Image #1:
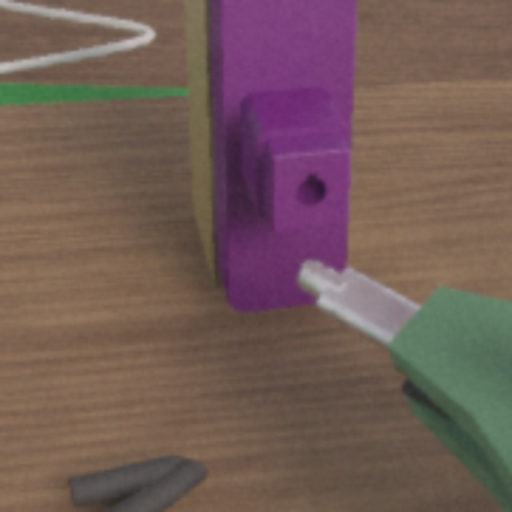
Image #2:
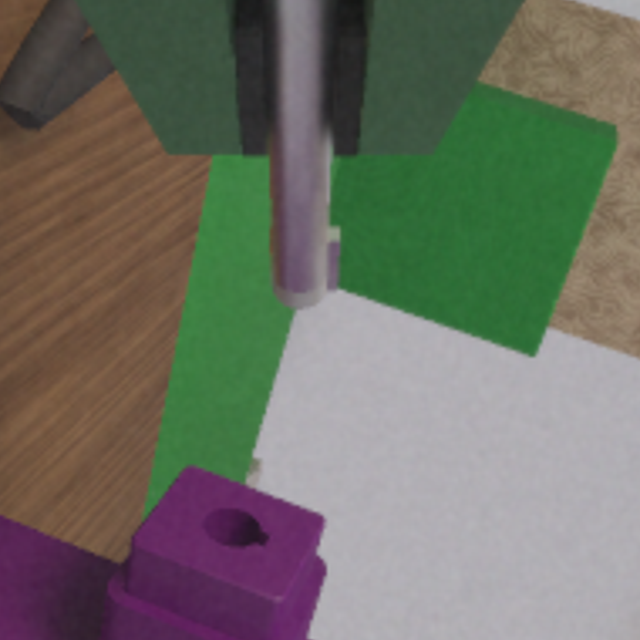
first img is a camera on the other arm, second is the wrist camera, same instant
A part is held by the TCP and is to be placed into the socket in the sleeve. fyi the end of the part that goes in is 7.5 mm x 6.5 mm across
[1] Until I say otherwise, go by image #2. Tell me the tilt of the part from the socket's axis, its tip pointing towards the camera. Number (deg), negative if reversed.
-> -32

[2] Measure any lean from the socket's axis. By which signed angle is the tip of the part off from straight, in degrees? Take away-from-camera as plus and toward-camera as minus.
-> +32°

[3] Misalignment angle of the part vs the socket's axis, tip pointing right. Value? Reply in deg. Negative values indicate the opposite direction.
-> 7

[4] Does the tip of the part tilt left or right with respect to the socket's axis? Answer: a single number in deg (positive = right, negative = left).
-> 7

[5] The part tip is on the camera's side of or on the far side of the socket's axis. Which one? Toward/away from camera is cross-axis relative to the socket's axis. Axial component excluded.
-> Far side

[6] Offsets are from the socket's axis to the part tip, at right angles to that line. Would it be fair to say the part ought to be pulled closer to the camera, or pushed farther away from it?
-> pulled

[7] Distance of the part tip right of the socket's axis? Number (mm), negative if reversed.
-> 1.4

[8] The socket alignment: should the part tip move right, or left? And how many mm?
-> Left, 1.4 mm

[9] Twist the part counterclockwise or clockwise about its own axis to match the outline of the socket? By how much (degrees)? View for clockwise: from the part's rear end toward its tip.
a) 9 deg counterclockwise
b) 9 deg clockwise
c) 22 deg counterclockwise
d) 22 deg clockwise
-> d

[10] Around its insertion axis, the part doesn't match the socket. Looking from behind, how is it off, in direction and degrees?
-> Counter-clockwise by 22°
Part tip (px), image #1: (308, 274)
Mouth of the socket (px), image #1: (311, 192)
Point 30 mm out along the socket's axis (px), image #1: (344, 265)
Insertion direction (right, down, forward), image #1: [-0.24, -0.51, 0.82]
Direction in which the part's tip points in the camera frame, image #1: [-0.73, -0.37, 0.57]
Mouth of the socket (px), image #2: (232, 527)
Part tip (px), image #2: (299, 285)
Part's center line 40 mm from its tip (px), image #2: (299, 35)
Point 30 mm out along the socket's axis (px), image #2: (278, 325)
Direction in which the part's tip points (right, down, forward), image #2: [0.00, 0.38, 0.93]
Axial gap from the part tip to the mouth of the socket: 31.3 mm
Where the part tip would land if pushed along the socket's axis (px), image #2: (251, 492)
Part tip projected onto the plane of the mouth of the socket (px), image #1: (277, 197)
